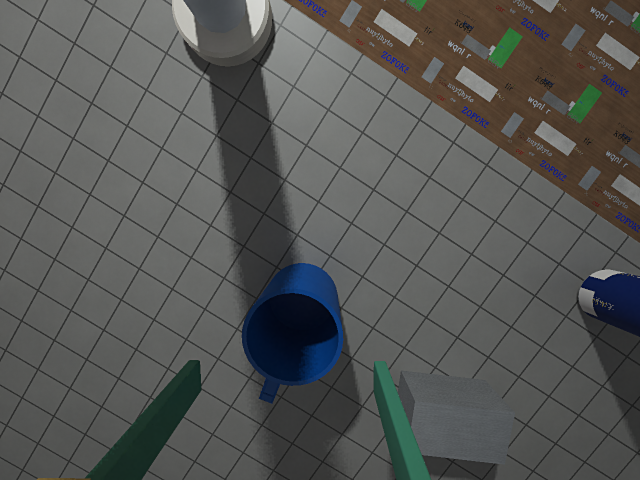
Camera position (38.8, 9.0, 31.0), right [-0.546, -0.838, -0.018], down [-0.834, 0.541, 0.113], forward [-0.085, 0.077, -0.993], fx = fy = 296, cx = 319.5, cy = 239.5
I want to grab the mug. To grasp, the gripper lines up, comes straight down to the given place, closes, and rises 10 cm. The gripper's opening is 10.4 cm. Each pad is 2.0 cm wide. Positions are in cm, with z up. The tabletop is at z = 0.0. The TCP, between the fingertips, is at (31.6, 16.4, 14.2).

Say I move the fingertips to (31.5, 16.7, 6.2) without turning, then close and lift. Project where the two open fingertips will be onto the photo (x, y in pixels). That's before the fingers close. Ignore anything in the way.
(237, 324) and (356, 325)

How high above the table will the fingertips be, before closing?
6.2 cm

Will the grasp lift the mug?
Yes

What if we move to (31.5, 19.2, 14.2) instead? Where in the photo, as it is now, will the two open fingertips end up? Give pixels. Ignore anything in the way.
(165, 398) and (334, 399)

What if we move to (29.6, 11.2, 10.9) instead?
(295, 333) and (443, 333)
